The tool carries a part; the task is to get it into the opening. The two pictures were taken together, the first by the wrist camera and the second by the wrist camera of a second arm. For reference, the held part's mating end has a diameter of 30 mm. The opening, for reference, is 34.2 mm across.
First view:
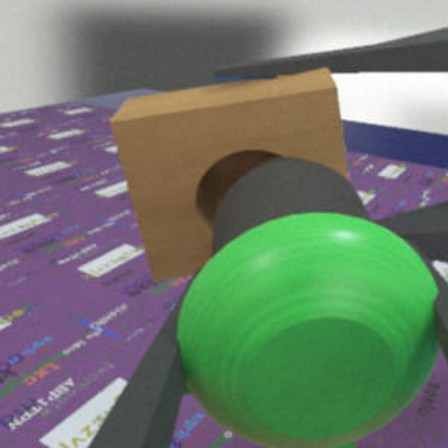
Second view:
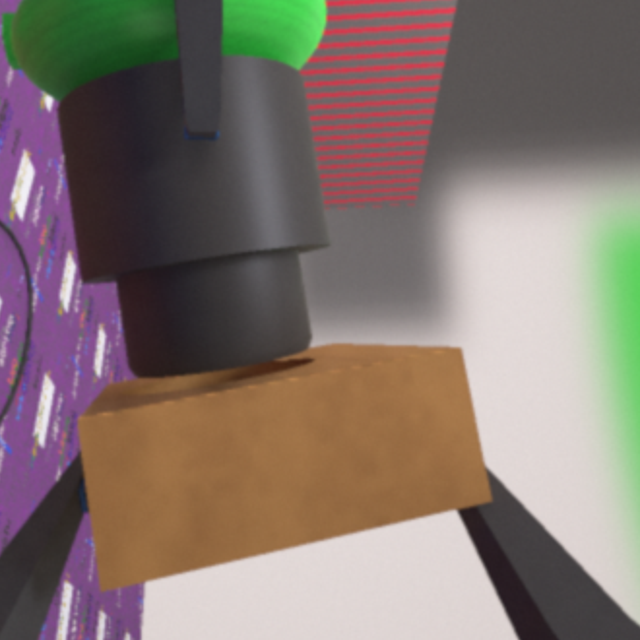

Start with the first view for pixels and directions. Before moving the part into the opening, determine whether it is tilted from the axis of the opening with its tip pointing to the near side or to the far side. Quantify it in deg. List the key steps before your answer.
If it were straight, the part would be seen about 29° from end-on
It's seen about 29° from end-on
Its tail end leans 29 - 29 = 0°
So: 0°
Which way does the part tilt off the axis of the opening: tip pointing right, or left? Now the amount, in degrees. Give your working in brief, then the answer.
Tip at (284, 202)
50 mm back along its center line: (309, 321)
If it were straight, that would be at (298, 323)
The difference has a component of 11.3 px right
At about 4.99 px/mm, that's 11.3 / 4.99 = 2.3 mm
Its tail end leans asin(2.3 / 50) = 3° that way, so its tip points left
So: 3° left
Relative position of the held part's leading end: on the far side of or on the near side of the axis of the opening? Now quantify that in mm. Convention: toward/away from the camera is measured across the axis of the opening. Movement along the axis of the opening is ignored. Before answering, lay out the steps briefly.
The first view: tip at (284, 202), opening at (253, 202)
The second view: tip at (222, 360), opening at (218, 375)
Let g be the gap along the axis, d the offset away from the first view's camera, and s the offset to the right in the first view
s ≈ 9.2 mm
In the first view it looks -0.1 mm out along the axis: 0.48 g + 0.88 d - 0.05 s = -0.1
In the second view it looks 2.3 mm out along the axis: 1.0 g - 0.07 s = 2.3
Solving: g = 2.9 mm, d = -1.2 mm
So: 1.2 mm to the near side
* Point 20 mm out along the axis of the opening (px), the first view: (253, 240)
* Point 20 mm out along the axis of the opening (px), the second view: (200, 263)
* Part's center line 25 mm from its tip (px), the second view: (199, 209)
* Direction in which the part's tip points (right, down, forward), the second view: [0.16, 0.99, -0.06]
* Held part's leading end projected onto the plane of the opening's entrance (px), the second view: (225, 378)
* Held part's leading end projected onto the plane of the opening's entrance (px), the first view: (284, 197)
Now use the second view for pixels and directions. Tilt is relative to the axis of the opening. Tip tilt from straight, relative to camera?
3° away from the camera.
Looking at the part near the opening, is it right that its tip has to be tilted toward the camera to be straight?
Yes
